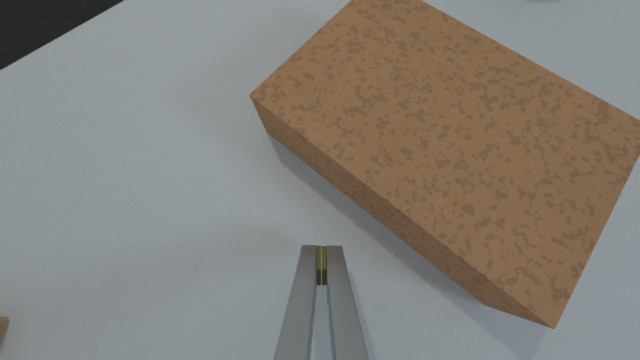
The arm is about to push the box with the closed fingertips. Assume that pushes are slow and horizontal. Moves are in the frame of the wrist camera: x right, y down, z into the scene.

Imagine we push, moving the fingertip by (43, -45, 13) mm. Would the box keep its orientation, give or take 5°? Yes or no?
Yes

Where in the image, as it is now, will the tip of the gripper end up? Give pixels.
(391, 175)
